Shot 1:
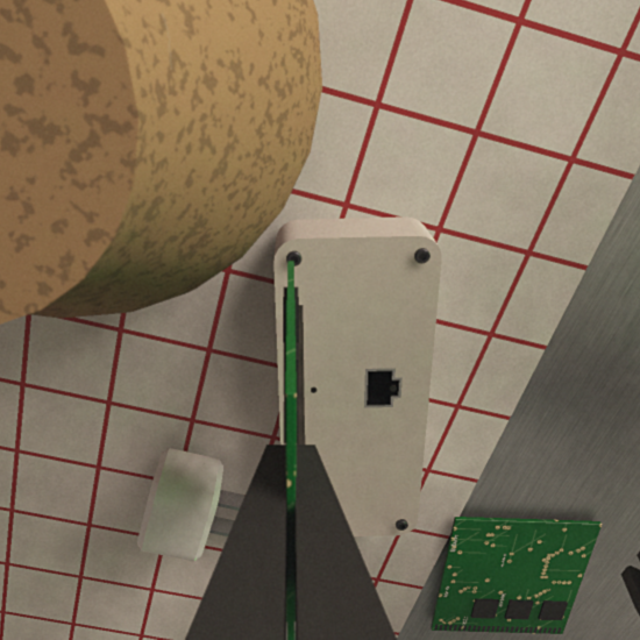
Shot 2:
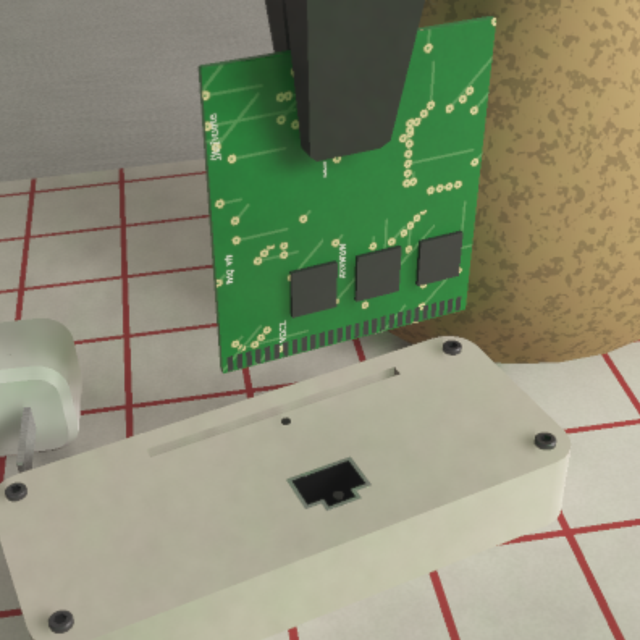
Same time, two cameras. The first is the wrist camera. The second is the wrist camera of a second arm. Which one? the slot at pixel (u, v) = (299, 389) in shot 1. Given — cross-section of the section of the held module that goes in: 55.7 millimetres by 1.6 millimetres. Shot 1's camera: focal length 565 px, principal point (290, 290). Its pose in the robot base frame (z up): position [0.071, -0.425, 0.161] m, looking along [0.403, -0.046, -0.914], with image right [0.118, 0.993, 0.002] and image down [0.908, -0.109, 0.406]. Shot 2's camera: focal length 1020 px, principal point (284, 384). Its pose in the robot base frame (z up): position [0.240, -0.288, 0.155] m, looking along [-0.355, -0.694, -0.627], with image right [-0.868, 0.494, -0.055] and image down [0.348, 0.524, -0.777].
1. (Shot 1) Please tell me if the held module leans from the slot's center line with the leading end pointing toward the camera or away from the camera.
away

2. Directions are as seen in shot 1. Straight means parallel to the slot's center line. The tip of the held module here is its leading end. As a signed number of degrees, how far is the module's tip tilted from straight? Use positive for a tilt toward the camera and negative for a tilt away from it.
-2°

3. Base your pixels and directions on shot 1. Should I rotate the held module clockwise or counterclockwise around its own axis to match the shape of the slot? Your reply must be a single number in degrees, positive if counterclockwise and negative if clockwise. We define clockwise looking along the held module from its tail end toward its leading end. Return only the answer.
1

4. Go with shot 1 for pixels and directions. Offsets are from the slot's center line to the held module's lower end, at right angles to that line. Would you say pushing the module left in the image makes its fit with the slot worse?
Yes

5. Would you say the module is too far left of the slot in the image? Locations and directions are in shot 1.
Yes

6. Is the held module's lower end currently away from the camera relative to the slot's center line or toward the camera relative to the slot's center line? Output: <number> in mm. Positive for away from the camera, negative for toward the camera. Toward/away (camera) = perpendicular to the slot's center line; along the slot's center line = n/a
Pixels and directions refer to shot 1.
-18

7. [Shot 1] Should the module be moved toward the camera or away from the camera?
away from the camera
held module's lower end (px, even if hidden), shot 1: (290, 358)
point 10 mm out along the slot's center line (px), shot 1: (300, 409)
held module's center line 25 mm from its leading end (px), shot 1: (290, 410)
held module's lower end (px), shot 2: (347, 339)
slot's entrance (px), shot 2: (277, 410)
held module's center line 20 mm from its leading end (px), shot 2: (349, 255)
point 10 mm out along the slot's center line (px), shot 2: (274, 372)
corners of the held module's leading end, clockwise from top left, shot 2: (224, 369), (458, 307), (462, 310), (226, 373)
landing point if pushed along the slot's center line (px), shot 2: (348, 379)
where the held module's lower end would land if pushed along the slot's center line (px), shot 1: (290, 338)

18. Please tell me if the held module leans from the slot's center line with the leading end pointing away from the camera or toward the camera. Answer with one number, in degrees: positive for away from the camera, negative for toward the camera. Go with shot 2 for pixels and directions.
-1
